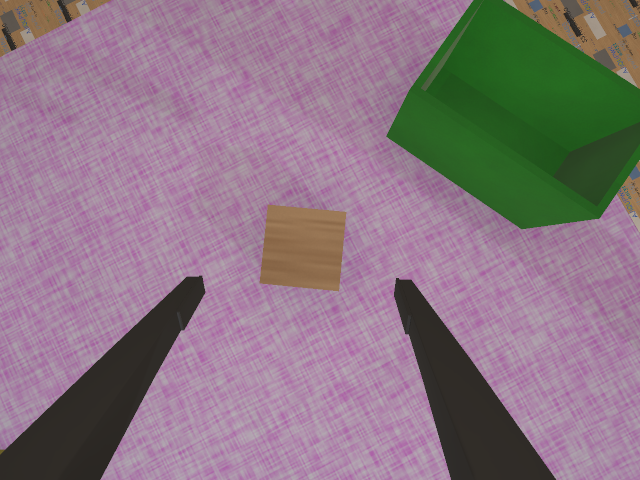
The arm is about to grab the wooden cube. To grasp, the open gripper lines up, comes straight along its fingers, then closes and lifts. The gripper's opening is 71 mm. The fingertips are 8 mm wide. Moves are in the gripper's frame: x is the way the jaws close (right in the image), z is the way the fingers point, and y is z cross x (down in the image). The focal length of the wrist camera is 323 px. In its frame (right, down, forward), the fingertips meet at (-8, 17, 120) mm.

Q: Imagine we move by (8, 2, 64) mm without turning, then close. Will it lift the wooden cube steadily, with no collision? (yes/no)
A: yes
